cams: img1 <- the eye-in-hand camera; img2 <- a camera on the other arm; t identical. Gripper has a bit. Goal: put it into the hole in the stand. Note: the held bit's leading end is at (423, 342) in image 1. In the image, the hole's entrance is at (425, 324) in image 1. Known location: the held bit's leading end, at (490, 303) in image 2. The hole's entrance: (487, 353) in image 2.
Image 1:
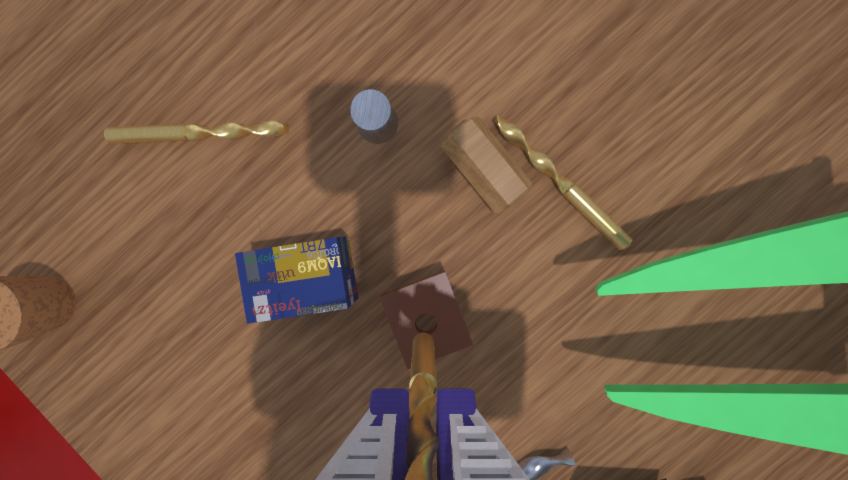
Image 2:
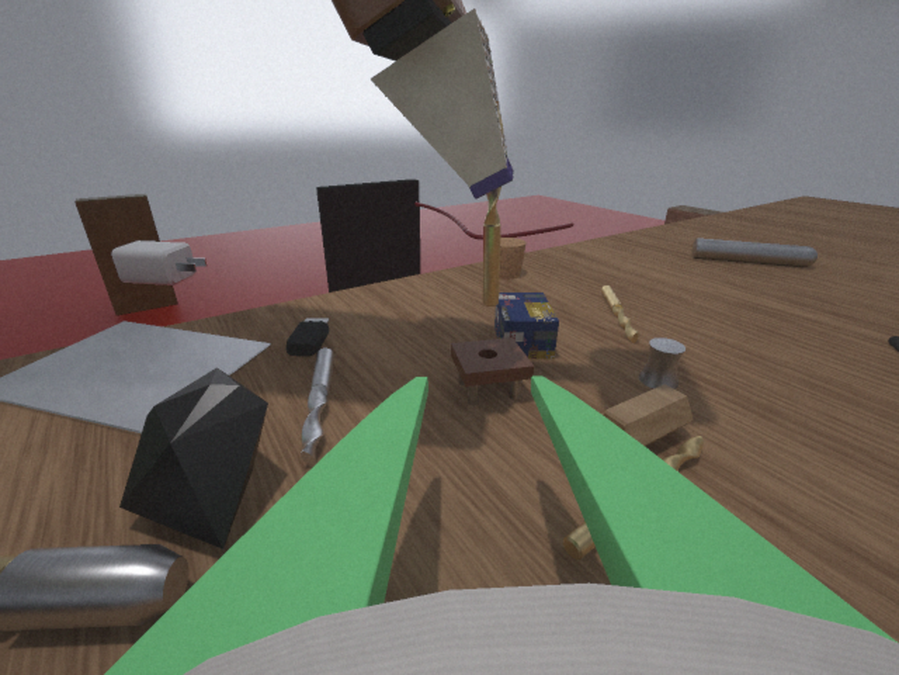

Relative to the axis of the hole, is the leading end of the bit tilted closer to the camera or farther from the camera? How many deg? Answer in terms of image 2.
farther, 1.1°

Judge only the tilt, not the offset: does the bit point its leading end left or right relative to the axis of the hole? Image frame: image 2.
right

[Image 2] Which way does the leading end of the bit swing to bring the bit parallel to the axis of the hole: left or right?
left

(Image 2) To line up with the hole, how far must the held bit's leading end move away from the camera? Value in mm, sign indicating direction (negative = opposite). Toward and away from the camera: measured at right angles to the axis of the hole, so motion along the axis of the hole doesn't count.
-0.4

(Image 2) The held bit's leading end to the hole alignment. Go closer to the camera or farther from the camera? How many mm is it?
closer, 0.4 mm

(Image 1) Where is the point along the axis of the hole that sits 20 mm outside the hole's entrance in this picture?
(424, 338)

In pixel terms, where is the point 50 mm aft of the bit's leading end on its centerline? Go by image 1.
(423, 417)

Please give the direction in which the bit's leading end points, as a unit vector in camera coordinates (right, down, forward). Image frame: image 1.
[0.00, -0.07, 1.00]

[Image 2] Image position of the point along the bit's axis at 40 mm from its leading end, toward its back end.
(492, 210)

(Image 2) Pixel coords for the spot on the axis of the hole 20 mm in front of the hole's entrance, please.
(490, 314)

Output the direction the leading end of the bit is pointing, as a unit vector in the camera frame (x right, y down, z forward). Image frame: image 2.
[0.04, 0.88, 0.46]

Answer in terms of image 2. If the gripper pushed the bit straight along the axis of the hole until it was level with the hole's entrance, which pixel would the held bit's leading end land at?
(487, 353)

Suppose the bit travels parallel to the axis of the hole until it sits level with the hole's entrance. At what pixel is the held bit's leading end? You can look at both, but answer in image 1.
(424, 324)
